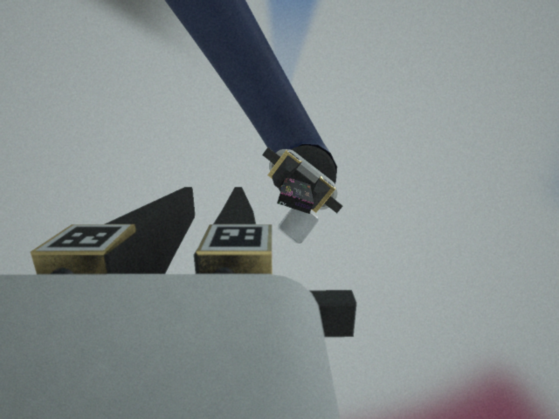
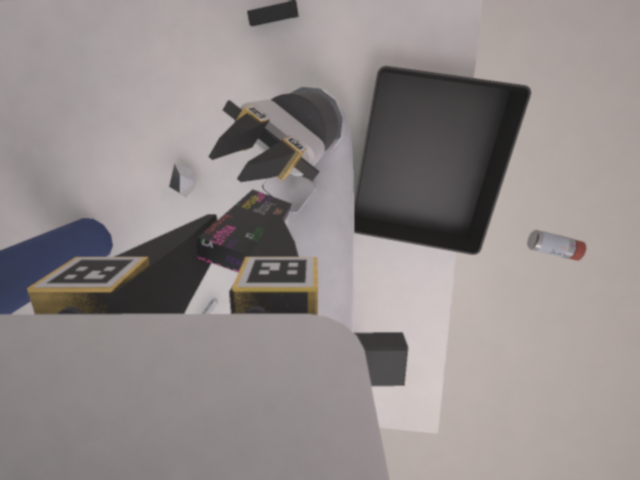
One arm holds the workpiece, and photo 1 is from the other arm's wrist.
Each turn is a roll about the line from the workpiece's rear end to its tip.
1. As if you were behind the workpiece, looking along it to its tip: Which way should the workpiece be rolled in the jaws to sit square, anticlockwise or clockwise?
anticlockwise
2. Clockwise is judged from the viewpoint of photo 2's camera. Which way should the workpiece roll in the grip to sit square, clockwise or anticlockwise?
anticlockwise
